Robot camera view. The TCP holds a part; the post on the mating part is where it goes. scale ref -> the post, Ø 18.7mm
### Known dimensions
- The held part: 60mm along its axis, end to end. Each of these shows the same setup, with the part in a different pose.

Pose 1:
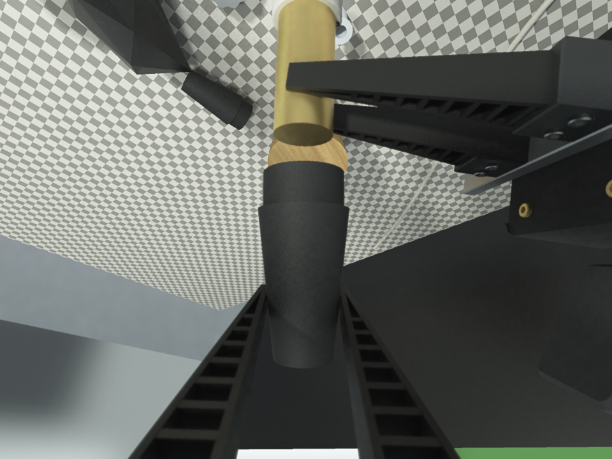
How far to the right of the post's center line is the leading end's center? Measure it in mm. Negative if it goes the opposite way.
+0.6
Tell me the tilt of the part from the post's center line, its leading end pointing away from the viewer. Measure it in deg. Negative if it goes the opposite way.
-1
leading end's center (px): [303, 172]

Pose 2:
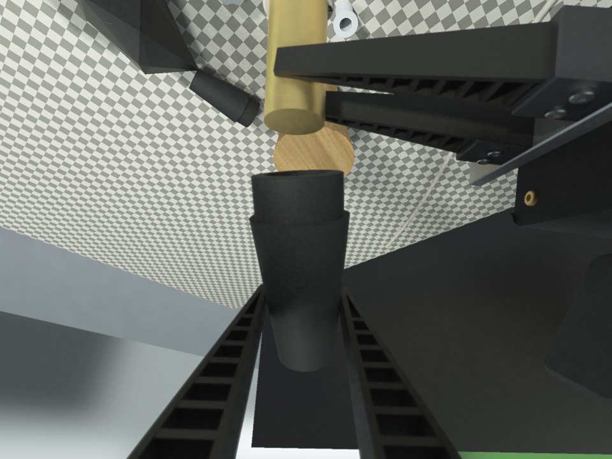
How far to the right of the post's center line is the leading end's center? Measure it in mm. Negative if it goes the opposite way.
+1.5
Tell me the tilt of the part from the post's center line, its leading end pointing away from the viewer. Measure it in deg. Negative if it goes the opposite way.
-20
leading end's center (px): [297, 173]

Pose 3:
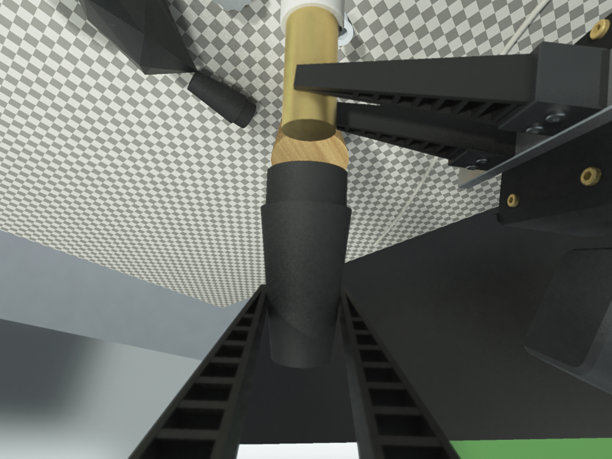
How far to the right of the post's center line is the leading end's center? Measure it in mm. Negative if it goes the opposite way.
0.0
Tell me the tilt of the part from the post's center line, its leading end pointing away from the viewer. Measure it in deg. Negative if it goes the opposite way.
0
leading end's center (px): [307, 173]

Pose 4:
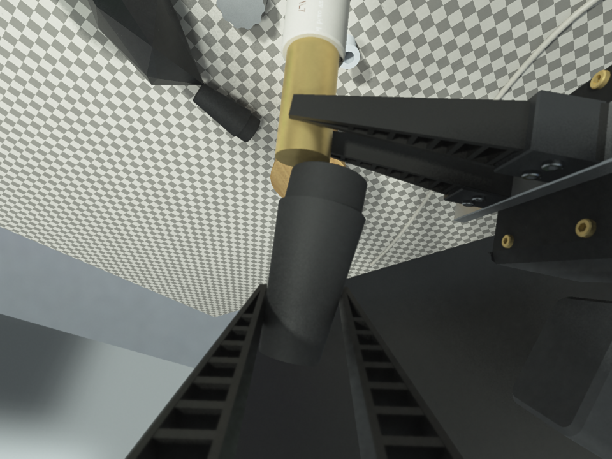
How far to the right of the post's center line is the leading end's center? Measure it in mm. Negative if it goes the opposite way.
+9.8
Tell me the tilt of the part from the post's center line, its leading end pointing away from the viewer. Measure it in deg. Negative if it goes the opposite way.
+4
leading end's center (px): [329, 178]

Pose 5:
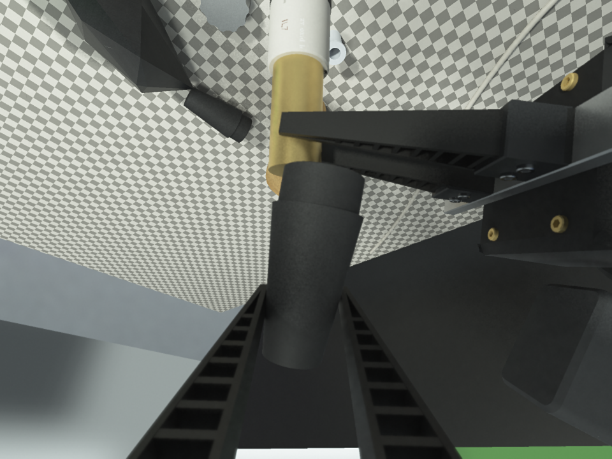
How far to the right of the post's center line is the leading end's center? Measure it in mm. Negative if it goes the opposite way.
+10.2
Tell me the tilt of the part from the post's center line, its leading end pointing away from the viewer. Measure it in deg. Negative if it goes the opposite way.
-2
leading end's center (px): [324, 174]

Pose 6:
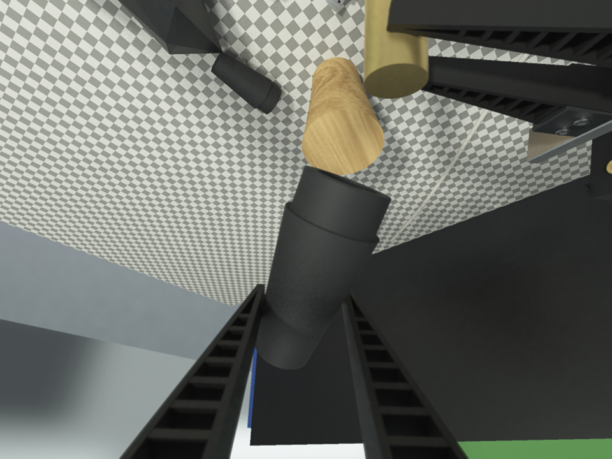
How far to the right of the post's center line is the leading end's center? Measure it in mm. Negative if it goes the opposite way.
-13.3
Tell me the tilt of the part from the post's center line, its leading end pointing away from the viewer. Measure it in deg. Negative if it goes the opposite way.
-17
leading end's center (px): [348, 181]

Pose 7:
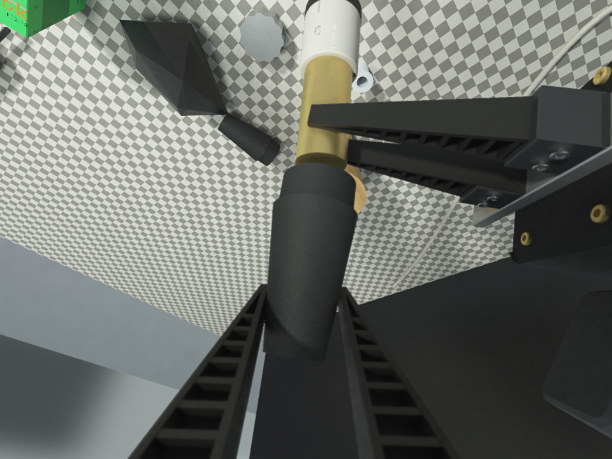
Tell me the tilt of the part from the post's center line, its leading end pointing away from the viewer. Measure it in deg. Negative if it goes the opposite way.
+7
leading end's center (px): [319, 182]

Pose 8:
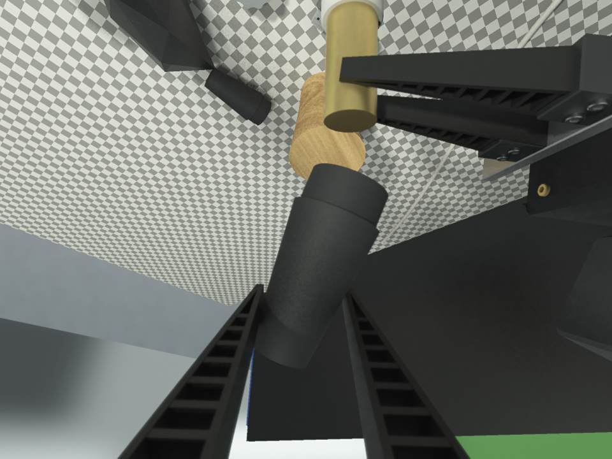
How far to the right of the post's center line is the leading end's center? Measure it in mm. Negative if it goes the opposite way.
+0.5
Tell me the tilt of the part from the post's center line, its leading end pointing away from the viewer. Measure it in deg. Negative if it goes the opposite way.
+3
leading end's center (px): [350, 182]
